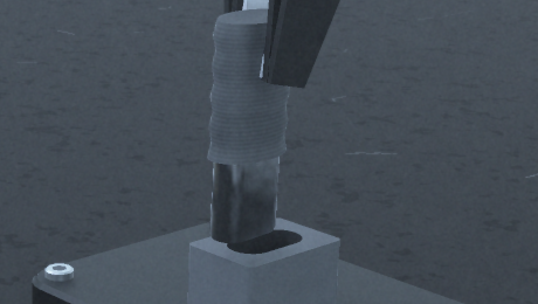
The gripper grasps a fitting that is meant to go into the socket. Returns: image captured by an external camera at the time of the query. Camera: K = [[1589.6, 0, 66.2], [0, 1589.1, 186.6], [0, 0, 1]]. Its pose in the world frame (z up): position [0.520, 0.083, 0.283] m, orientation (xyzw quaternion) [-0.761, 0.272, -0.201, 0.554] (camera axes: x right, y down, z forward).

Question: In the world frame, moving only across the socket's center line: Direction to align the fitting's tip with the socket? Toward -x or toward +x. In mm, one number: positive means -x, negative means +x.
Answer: -8.4

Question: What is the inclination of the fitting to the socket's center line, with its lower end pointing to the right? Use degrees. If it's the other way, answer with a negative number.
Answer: -1

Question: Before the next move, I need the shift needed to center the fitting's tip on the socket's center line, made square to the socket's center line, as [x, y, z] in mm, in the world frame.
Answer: [8.4, 2.8, 0.0]

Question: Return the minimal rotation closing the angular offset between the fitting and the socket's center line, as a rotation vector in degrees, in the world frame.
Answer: [-1, 0, 0]

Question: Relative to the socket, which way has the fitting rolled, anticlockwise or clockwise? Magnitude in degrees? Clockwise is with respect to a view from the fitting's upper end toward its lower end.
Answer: Anticlockwise, 4 deg

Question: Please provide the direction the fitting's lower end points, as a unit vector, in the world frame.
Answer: [-0.01, 0.01, -1.00]

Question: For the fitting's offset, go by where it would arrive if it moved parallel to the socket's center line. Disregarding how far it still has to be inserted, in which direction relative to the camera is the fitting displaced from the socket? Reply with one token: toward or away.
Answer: toward

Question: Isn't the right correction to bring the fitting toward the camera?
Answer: No

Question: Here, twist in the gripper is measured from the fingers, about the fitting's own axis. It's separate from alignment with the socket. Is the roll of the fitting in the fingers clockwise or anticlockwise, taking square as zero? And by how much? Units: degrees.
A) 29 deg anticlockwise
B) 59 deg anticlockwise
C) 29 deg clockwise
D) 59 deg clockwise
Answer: A

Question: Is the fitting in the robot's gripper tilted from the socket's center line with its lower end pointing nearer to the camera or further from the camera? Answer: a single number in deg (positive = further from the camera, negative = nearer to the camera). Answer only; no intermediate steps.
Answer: 0

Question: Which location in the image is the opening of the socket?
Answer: (264, 241)

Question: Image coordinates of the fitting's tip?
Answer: (242, 232)

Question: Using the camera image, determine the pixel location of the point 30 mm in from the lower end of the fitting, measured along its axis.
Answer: (252, 52)

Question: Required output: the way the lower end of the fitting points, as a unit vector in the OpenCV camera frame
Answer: [-0.02, 0.95, 0.31]

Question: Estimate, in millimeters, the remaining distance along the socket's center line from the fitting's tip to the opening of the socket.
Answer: 4.2 mm

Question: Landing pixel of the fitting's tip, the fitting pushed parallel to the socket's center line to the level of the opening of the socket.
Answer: (241, 256)
